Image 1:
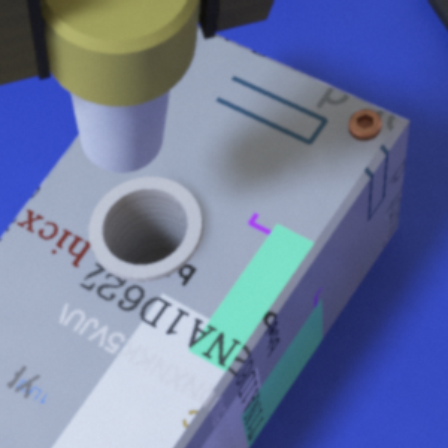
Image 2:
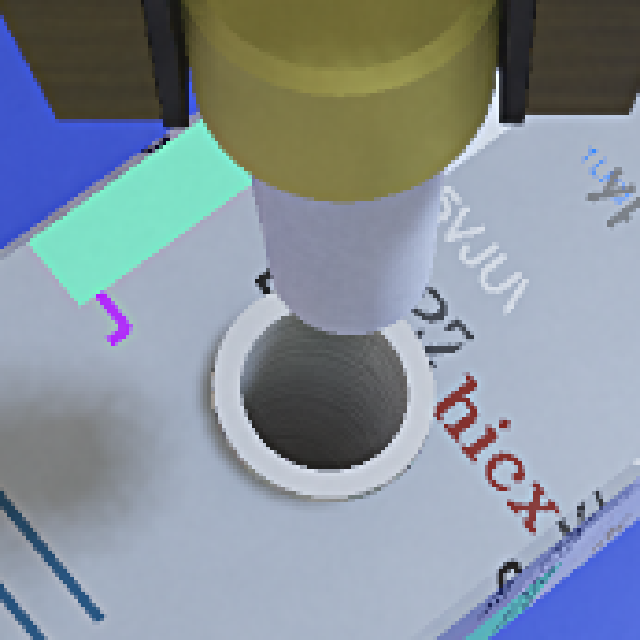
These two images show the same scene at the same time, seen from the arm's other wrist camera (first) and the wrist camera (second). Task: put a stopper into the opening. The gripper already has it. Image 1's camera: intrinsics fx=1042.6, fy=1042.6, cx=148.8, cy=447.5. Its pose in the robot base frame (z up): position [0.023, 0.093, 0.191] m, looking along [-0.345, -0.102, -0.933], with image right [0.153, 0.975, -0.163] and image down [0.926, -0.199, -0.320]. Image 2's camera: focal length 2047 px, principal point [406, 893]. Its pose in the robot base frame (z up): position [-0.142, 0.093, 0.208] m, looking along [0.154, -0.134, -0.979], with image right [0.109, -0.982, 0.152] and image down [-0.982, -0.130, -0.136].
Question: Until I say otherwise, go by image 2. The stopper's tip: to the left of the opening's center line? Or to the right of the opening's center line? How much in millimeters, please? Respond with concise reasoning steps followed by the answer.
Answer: Leading end at [350, 261], opening at [325, 389]
Gap along the axis ≈ 25.1 mm
Pushed straight in, it lands at [314, 388]
Its miss has a component of 10.1 px to the left
Scale that way ≈ 11.57 px/mm
Offset = 10.1 / 11.57 = 0.9 mm
=> 0.9 mm left
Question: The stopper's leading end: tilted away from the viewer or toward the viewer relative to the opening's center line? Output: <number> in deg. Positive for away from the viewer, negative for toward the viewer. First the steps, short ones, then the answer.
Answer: Leading end at [350, 261]
20 mm back along its center line: [344, 93]
If it were straight, that would be at [389, 127]
The difference has a component of 21.3 px away from the viewer
At about 14.17 px/mm, that's 21.3 / 14.17 = 1.5 mm
Its rear end leans asin(1.5 / 20) = 4° that way, so its leading end points toward the viewer
=> -4
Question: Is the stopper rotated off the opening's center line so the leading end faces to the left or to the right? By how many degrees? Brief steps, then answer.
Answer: Leading end at [350, 261]
20 mm back along its center line: [344, 93]
If it were straight, that would be at [389, 127]
The difference has a component of 52.3 px to the left
At about 15.41 px/mm, that's 52.3 / 15.41 = 3.4 mm
Its rear end leans asin(3.4 / 20) = 10° that way, so its leading end points to the right
=> 10° right
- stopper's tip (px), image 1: [121, 135]
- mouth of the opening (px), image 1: [144, 226]
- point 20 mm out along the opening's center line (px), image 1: [122, 158]
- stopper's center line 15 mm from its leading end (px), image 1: [119, 74]
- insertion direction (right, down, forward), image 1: [0.16, 0.32, 0.93]
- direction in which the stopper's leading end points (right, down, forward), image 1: [-0.01, 0.25, 0.97]
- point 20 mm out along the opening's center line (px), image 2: [354, 291]
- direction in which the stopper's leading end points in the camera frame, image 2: [-0.01, 0.25, 0.97]
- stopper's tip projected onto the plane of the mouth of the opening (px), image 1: [149, 224]
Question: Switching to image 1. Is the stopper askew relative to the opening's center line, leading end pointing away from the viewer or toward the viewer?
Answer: away
